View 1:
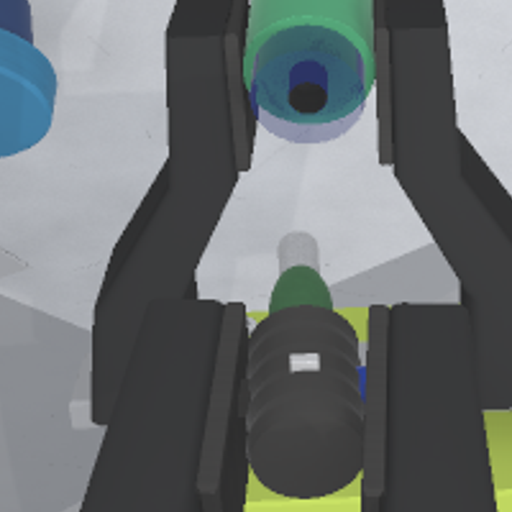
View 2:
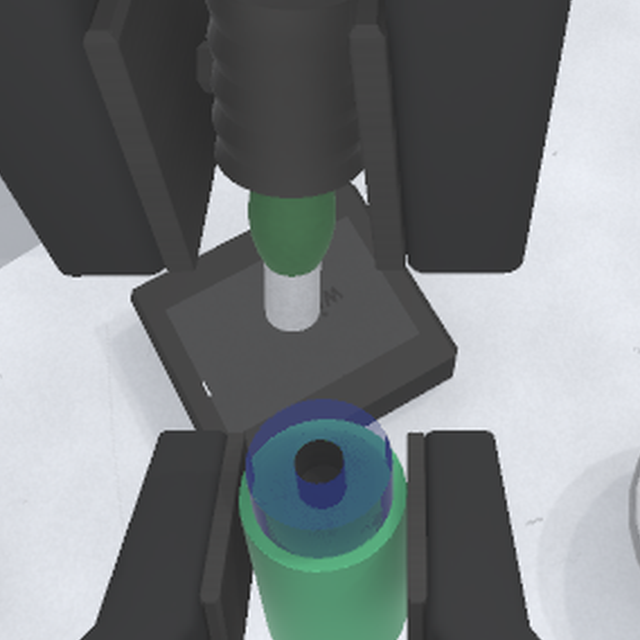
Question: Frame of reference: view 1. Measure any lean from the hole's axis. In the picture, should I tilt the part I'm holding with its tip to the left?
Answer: No
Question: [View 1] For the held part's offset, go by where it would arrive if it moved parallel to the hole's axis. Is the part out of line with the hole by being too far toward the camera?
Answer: No
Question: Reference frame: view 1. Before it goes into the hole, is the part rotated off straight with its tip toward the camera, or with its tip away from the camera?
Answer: It's rotated with its tip away from the camera.
